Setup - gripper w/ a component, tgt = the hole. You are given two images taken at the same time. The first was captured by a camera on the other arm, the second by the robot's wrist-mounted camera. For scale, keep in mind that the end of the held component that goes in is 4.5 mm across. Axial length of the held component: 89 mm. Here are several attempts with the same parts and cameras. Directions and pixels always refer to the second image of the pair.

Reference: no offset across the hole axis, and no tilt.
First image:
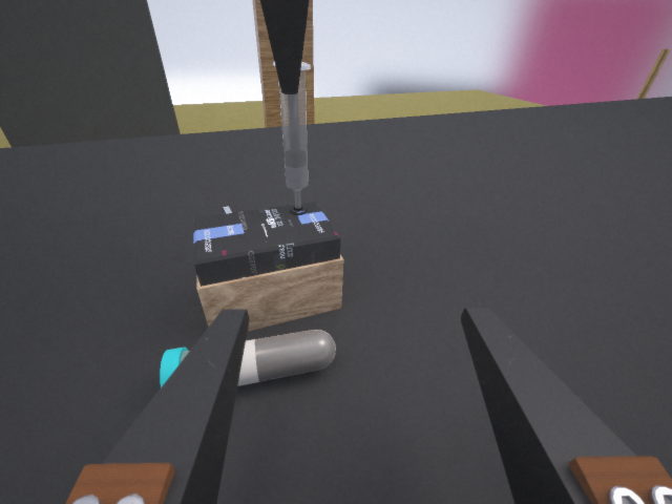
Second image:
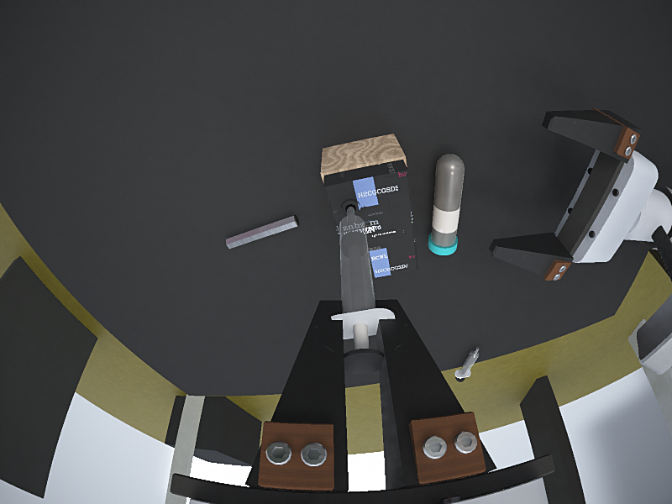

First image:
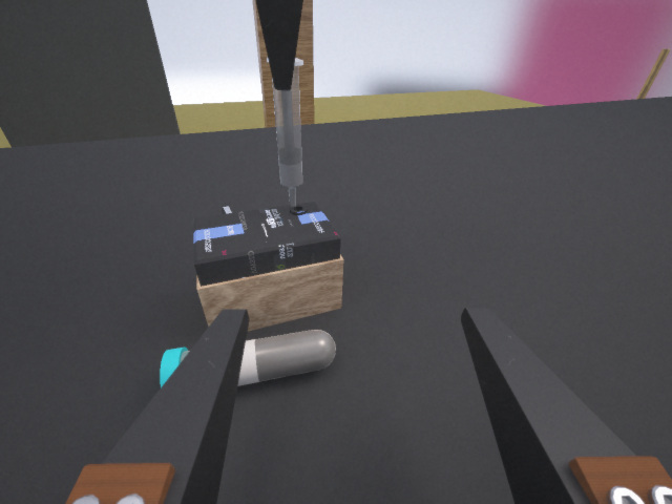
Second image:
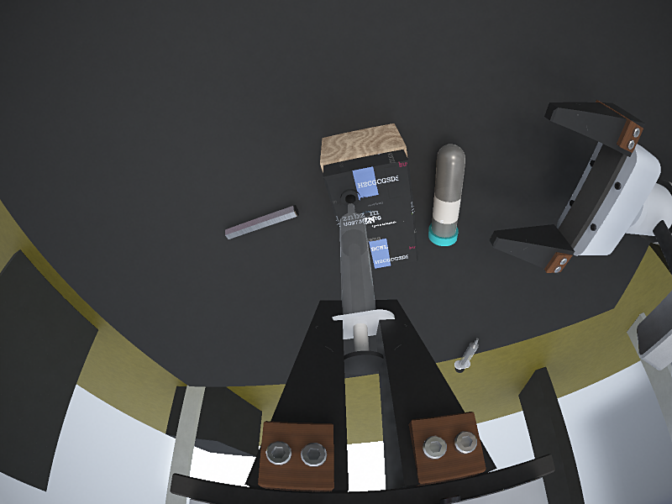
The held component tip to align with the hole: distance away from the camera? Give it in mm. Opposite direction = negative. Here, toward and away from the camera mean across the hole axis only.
-3
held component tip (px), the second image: [351, 206]
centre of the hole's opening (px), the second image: [350, 198]

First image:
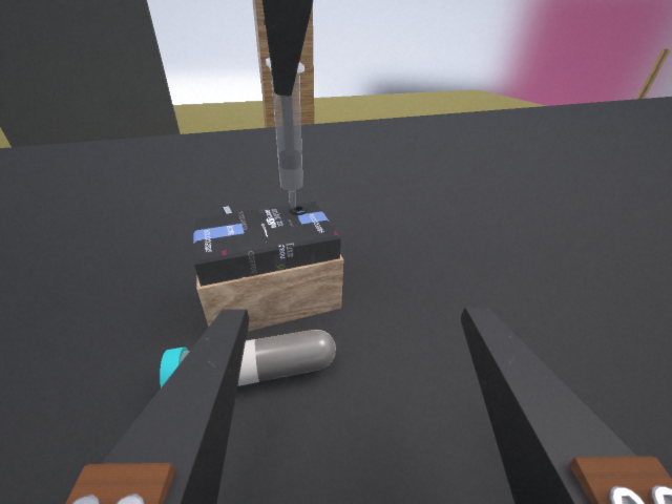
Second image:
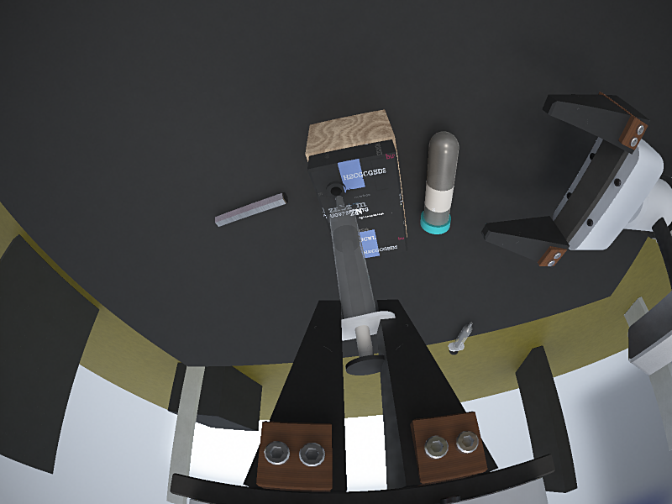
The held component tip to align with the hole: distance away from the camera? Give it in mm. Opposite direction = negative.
-3
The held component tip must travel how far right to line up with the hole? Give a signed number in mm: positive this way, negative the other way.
-1
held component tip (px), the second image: [339, 198]
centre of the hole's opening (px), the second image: [336, 191]

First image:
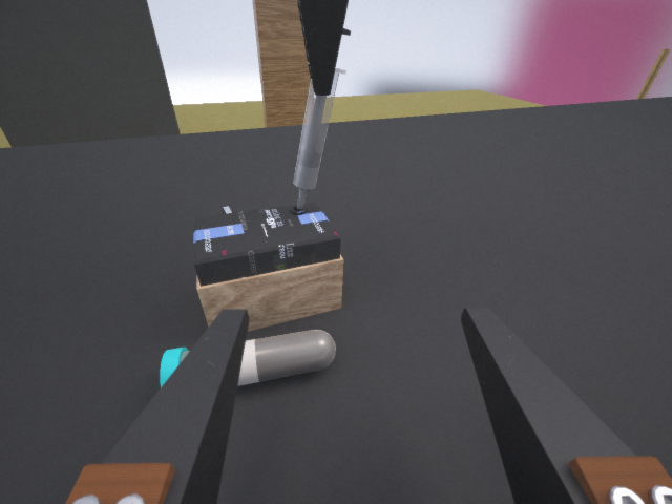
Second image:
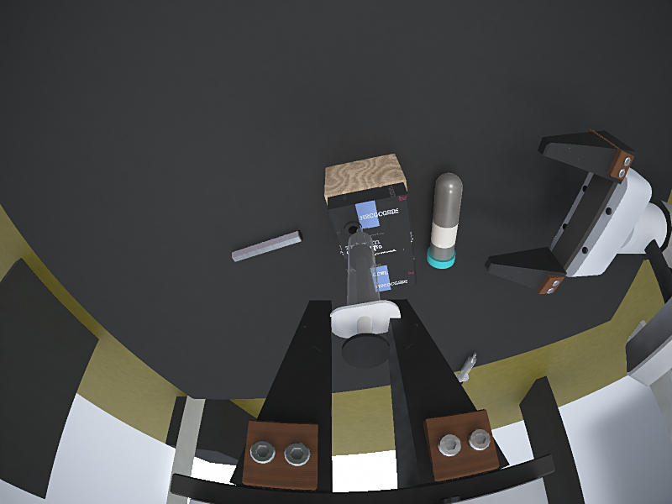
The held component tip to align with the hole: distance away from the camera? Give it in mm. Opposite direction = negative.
0
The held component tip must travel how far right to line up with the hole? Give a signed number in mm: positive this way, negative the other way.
-4
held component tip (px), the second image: [359, 231]
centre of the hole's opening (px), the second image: [353, 230]

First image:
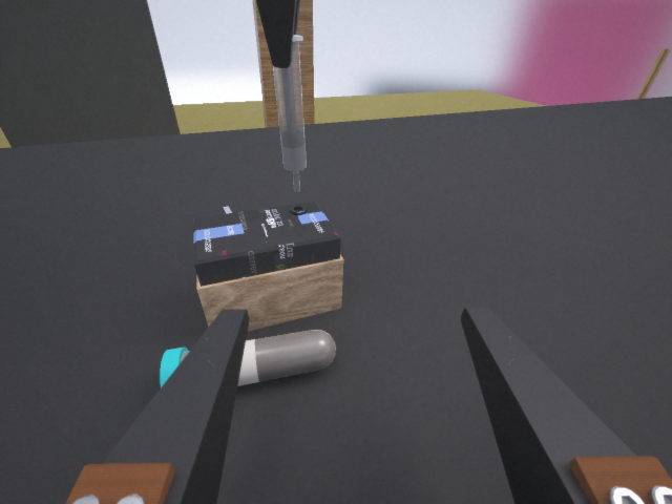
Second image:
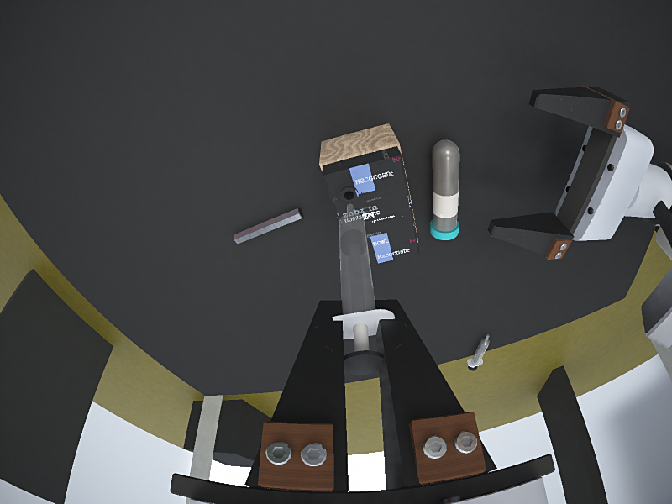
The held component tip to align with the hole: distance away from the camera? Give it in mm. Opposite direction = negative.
0
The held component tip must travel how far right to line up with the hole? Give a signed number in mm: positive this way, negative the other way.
0
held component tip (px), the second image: [350, 206]
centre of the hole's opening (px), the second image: [349, 195]
